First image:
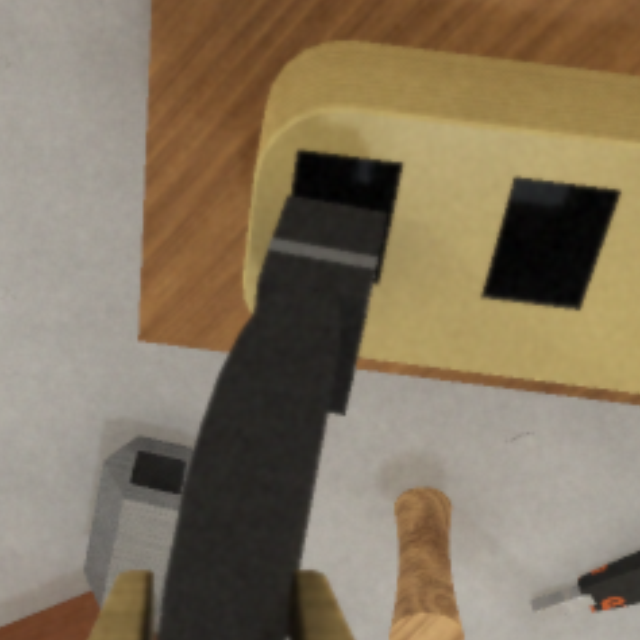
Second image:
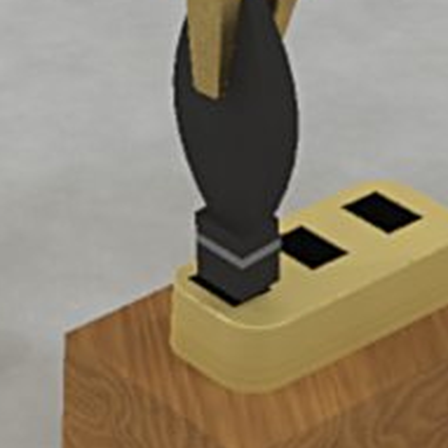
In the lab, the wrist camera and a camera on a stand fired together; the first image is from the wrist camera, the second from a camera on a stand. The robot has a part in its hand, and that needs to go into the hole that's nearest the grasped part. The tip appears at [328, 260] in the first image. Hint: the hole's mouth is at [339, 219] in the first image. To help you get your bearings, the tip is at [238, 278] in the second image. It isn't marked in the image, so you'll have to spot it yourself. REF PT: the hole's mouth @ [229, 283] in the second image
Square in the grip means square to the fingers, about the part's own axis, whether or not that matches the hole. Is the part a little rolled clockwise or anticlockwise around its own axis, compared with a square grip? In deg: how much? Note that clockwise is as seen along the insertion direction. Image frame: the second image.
5° clockwise
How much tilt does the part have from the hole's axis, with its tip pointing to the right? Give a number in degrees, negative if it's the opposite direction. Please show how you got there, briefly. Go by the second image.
Tip at [238, 278]
50 mm back along its center line: [235, 127]
If it were straight, that would be at [249, 119]
The difference has a component of 13.9 px to the left
At about 3.95 px/mm, that's 13.9 / 3.95 = 3.5 mm
Its tail end leans asin(3.5 / 50) = 4° that way, so its tip points to the right
So: 4
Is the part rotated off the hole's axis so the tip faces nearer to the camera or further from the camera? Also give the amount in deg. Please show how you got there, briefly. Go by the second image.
Tip at [238, 278]
50 mm back along its center line: [235, 127]
If it were straight, that would be at [249, 119]
The difference has a component of 7.9 px nearer to the camera
At about 1.95 px/mm, that's 7.9 / 1.95 = 4.1 mm
Its tail end leans asin(4.1 / 50) = 5° that way, so its tip points further from the camera
So: 5° further
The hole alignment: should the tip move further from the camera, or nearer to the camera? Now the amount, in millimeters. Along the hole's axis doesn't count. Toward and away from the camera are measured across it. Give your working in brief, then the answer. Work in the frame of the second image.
The second image: tip at [238, 278], hole at [229, 283]
The first image: tip at [328, 260], hole at [339, 219]
Let g be the gap along the axis, d the offset away from the second image's camera, and s the offset to the right in the second image
s ≈ 2.2 mm
In the second image it looks 1.6 mm out along the axis: 0.83 g + 0.56 d = 1.6
In the first image it looks 5.4 mm out along the axis: 0.49 g - 0.55 d + 0.68 s = 5.4
Solving: g = 4.2 mm, d = -3.4 mm
So: 3.4 mm further
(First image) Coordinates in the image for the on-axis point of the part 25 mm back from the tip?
[298, 365]
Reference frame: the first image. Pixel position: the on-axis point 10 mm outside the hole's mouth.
[337, 257]
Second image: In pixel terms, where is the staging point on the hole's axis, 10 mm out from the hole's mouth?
[231, 253]
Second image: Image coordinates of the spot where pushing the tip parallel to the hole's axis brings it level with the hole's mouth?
[237, 291]
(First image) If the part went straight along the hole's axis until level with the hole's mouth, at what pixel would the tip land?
[329, 244]
